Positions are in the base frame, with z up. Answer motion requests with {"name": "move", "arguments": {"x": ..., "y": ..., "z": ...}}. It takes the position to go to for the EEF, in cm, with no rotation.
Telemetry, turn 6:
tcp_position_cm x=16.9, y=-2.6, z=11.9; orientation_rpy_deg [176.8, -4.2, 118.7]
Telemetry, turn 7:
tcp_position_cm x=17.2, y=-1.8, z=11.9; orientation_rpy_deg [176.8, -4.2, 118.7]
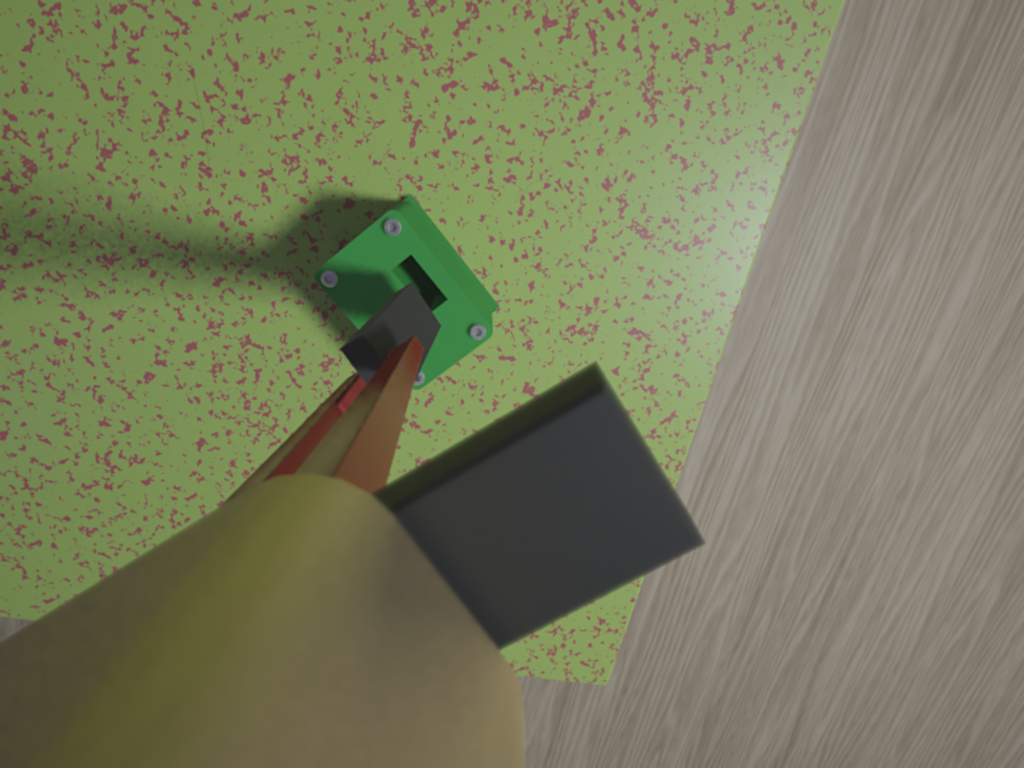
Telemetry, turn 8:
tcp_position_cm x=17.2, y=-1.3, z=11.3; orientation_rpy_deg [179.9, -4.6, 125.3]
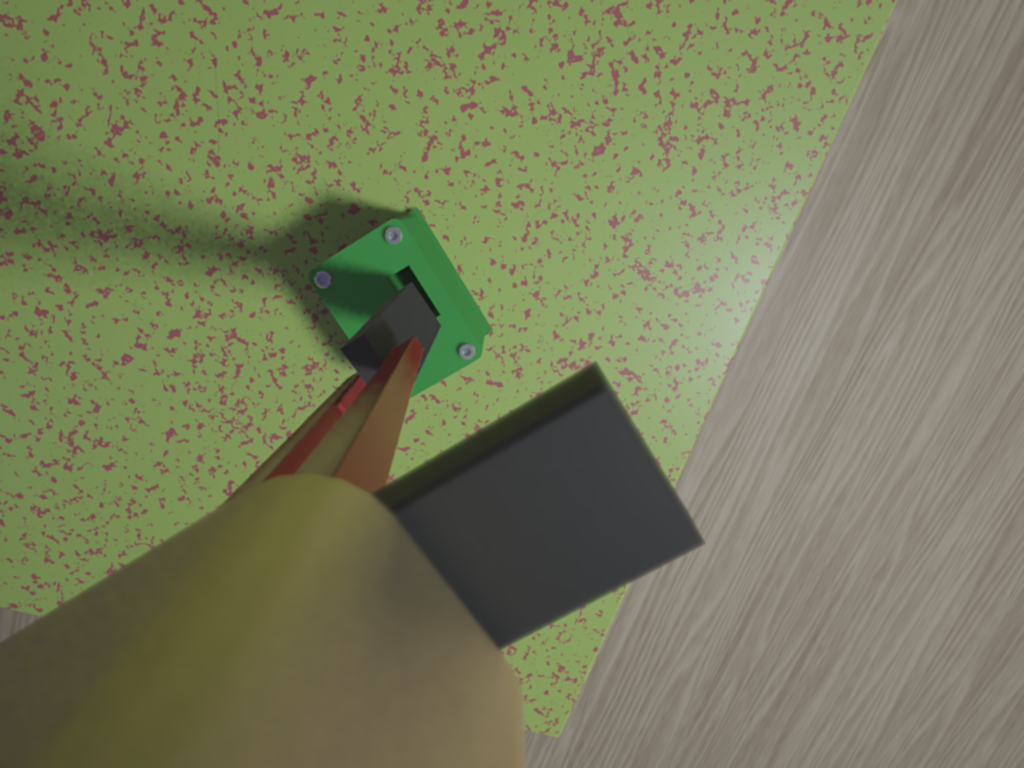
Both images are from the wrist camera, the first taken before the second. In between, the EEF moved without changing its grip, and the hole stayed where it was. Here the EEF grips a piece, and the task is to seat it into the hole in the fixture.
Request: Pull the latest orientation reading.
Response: [179.9, -4.6, 125.3]
